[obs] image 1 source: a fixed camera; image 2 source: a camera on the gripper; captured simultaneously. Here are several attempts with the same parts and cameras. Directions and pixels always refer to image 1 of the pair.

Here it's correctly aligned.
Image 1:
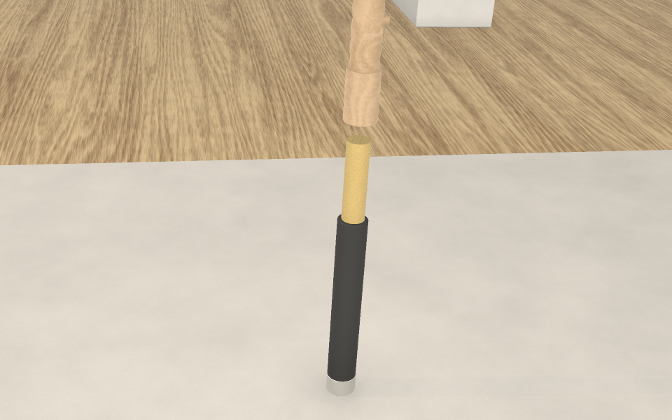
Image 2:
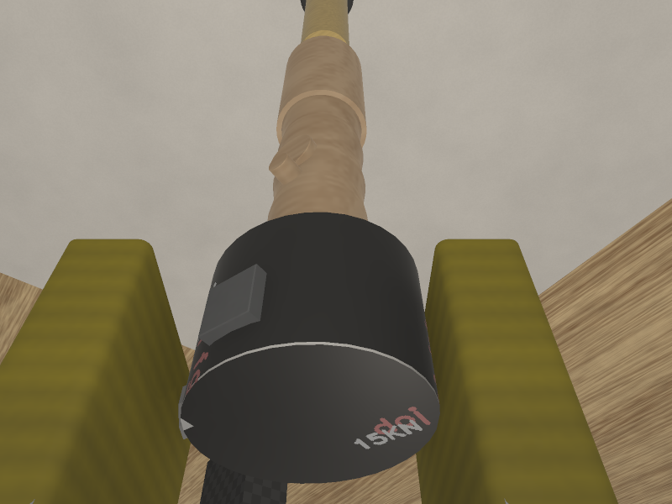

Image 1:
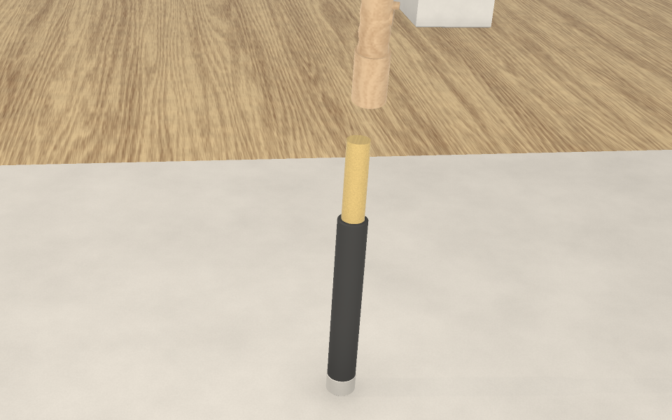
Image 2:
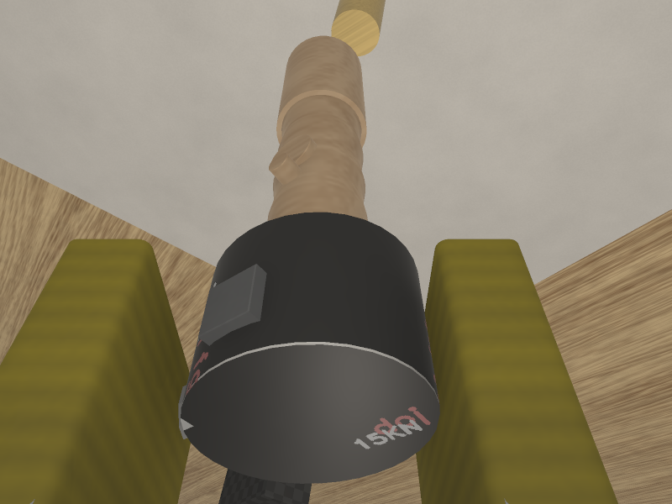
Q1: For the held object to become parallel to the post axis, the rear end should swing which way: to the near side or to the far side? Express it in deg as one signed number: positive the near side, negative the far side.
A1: -10
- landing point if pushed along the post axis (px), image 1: [365, 137]
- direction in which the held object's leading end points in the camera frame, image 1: [-0.05, 0.78, 0.62]
